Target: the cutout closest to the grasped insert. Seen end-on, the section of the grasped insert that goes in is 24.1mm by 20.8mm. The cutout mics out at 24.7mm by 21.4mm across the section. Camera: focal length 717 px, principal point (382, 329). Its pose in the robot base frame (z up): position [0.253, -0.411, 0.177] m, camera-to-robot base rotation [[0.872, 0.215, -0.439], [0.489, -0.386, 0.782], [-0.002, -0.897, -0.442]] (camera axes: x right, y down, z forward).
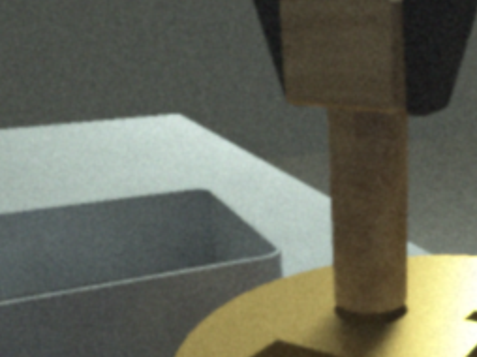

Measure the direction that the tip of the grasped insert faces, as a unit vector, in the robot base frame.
[0.01, 0.00, -1.00]
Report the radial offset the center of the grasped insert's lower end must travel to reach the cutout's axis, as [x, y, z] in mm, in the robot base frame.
[0.0, 0.2, 0.0]
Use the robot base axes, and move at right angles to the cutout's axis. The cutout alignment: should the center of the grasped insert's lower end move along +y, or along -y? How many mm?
0.2 mm +y
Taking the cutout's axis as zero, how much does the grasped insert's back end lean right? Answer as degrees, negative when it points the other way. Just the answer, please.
0
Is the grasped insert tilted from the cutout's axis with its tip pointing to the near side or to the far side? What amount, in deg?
0 degrees
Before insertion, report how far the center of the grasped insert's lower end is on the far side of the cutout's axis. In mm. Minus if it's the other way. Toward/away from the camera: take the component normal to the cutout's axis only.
-0.2
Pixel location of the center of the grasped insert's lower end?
(370, 297)
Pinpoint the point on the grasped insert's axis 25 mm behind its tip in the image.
(369, 212)
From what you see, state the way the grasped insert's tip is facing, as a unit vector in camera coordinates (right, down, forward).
[0.01, 0.90, 0.44]
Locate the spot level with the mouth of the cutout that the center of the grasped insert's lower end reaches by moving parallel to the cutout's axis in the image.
(370, 309)
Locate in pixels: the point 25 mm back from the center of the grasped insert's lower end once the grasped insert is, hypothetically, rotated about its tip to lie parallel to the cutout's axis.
(369, 212)
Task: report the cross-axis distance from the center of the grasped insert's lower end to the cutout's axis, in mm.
0.2
